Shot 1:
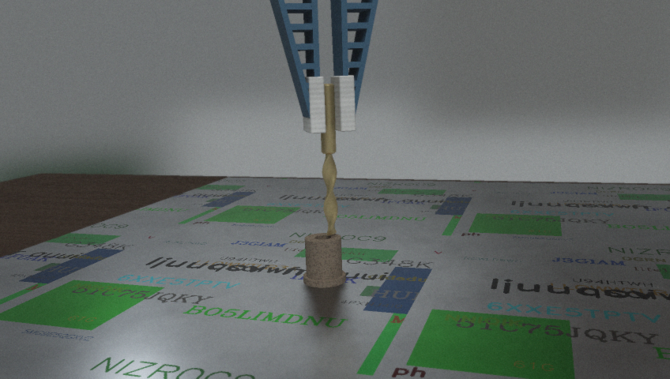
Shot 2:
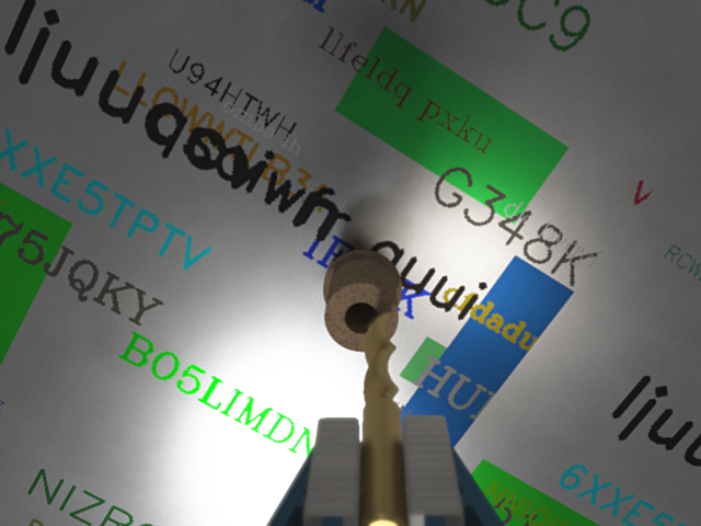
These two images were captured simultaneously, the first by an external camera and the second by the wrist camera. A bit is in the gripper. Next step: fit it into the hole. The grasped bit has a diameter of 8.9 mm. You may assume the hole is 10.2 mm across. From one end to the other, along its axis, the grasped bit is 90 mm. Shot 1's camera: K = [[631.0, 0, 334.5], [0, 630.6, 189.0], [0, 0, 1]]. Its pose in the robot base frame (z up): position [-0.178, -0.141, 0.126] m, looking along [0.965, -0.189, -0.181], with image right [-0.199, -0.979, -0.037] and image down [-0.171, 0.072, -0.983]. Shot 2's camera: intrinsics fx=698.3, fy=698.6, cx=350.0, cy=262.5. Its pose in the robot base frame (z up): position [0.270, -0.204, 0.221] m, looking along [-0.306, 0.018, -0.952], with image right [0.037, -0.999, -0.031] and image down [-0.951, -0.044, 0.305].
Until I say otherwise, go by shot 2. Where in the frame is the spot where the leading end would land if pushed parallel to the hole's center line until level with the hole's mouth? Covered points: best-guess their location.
[379, 318]
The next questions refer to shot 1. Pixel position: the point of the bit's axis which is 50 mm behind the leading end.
[328, 152]
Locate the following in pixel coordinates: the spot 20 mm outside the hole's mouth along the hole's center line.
[321, 205]
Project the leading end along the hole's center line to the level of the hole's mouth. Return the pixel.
[331, 236]
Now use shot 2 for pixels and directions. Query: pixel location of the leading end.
[379, 320]
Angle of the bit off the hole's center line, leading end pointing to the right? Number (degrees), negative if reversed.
0
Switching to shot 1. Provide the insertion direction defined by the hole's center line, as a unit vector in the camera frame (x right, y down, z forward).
[0.04, 0.98, 0.18]
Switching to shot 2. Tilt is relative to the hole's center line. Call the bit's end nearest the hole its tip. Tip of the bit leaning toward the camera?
Yes
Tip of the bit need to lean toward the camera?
No
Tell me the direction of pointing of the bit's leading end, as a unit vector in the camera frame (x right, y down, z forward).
[0.03, -0.34, 0.94]
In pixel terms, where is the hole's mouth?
[361, 318]
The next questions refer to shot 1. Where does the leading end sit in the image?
[331, 233]
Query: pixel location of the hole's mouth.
[322, 237]
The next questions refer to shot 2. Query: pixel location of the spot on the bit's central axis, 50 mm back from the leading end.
[381, 412]
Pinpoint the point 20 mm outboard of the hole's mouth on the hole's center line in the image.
[360, 346]
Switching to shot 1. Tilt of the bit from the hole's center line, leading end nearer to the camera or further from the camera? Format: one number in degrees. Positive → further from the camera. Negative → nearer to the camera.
2
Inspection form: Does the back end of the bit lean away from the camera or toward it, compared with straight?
The back end leans 2° toward the camera.
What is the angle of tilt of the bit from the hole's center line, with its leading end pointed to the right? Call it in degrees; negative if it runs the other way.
0
